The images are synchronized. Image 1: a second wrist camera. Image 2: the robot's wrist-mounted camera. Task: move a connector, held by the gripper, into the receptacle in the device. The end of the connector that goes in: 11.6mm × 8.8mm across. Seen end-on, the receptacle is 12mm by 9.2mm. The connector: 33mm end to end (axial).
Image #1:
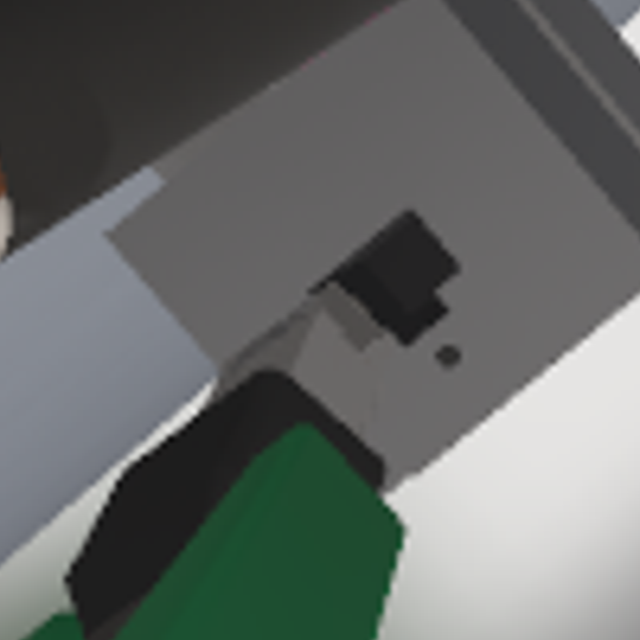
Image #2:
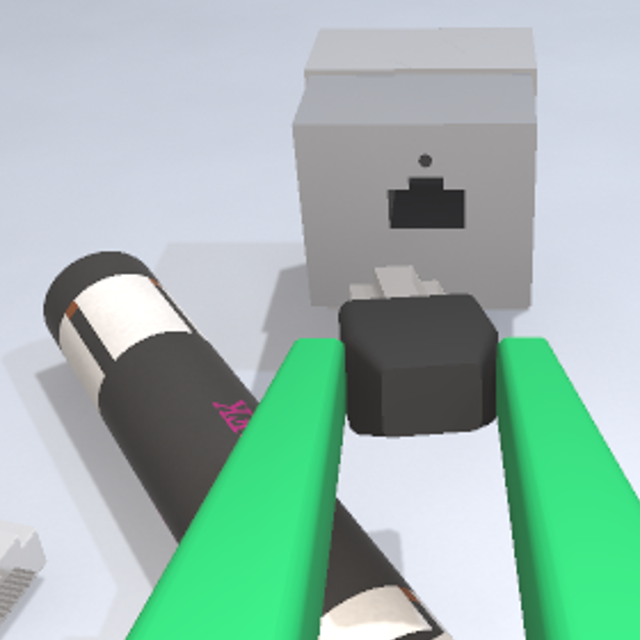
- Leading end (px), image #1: (312, 348)
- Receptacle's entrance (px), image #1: (385, 280)
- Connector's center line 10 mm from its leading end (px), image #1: (275, 427)
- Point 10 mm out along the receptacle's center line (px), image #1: (347, 304)
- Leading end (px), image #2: (393, 306)
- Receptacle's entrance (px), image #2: (426, 209)
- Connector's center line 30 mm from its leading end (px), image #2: (428, 390)
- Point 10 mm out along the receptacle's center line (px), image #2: (423, 242)
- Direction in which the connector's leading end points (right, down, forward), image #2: [-0.16, -0.24, 0.96]
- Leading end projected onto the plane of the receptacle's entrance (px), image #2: (406, 199)
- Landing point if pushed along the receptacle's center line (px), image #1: (424, 273)
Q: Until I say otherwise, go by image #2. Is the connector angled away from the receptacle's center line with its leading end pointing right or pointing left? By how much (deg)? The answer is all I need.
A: Left, 9 deg
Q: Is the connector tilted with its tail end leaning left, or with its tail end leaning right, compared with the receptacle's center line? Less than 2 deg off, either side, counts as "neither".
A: Right
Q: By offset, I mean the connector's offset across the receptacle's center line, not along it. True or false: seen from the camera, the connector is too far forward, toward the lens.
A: True
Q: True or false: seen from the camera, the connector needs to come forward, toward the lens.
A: False
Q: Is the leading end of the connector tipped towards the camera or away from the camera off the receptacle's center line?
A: Away
